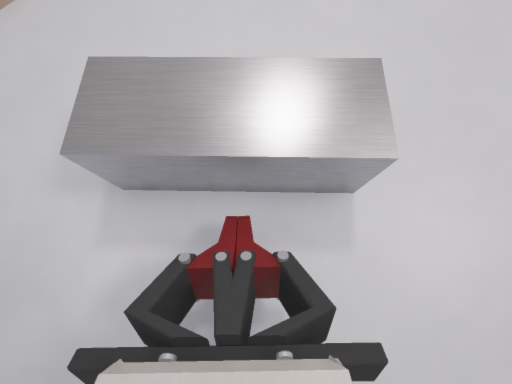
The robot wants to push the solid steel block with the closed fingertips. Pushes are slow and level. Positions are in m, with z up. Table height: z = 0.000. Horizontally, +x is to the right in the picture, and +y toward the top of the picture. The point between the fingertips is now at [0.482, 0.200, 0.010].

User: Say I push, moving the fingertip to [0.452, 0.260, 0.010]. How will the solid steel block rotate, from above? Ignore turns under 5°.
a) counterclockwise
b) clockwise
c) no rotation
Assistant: b

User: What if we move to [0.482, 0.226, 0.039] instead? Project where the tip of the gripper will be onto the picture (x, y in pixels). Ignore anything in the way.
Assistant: [235, 167]
